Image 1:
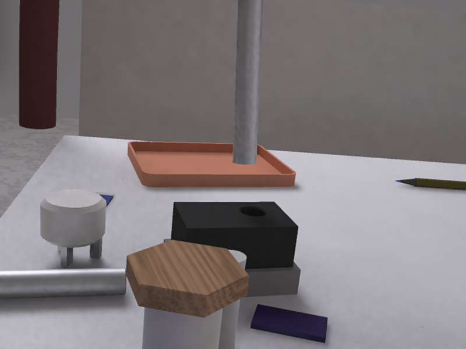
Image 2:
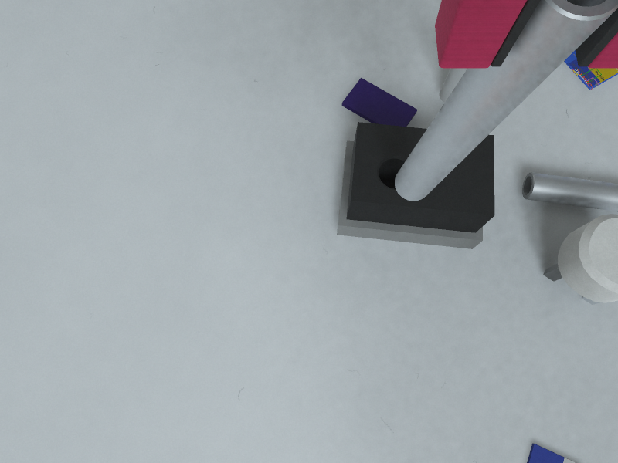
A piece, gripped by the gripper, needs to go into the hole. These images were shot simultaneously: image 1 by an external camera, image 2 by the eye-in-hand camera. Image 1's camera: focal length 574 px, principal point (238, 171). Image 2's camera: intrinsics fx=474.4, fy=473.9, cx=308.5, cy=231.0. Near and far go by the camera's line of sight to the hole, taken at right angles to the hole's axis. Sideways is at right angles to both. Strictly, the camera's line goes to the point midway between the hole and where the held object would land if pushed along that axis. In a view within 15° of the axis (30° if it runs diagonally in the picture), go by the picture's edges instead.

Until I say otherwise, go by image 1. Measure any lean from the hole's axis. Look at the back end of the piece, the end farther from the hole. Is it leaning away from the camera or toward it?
Away
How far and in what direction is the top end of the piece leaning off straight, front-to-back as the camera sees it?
5.9° away from the camera
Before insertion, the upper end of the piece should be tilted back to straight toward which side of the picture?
Right
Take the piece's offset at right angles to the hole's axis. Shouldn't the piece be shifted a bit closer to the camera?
Yes
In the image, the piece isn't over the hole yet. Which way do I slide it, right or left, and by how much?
Right, 8.8 mm
